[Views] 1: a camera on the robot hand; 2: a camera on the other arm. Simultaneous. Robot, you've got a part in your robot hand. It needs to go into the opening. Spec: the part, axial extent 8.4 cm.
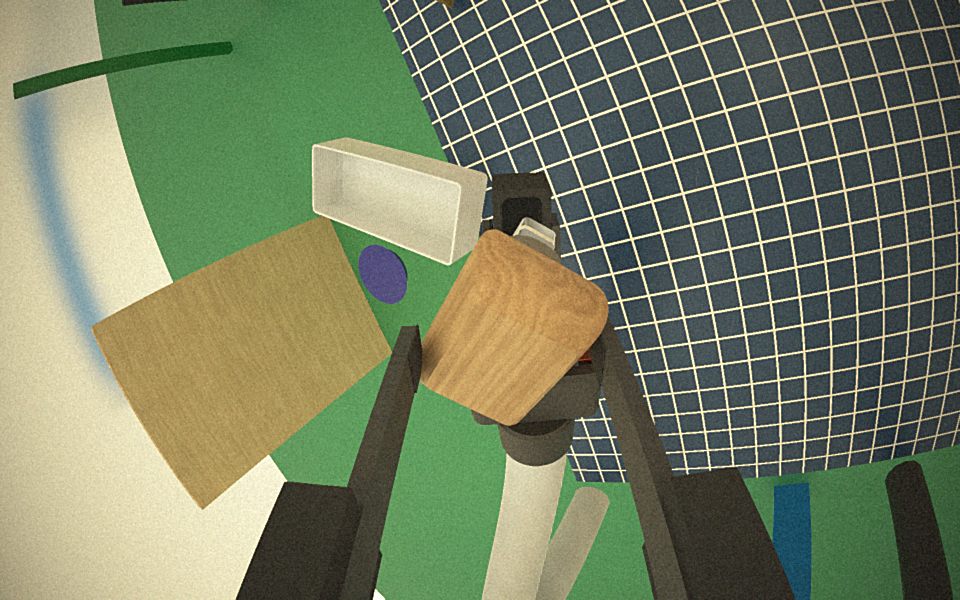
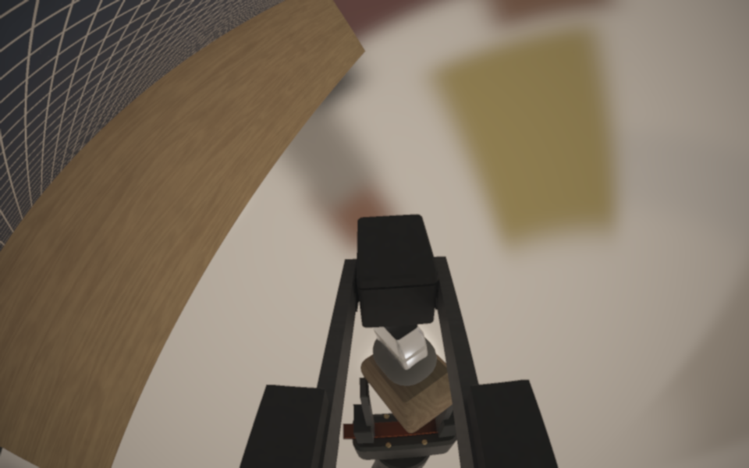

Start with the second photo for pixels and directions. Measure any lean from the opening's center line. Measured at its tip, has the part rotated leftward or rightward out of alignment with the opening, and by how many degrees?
Leftward, 10°

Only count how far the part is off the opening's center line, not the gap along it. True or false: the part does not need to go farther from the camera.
True

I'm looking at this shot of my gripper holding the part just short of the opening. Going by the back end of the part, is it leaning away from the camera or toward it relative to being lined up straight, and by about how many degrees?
Away from the camera, 2°

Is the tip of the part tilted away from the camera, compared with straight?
No
